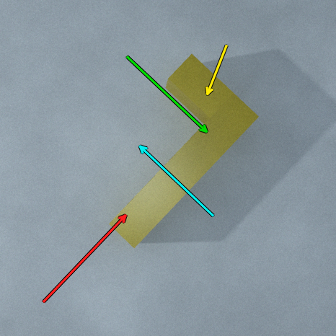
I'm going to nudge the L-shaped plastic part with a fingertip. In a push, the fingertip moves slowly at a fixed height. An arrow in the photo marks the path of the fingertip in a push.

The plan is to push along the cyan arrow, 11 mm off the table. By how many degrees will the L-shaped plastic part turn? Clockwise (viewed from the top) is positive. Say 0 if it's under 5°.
48
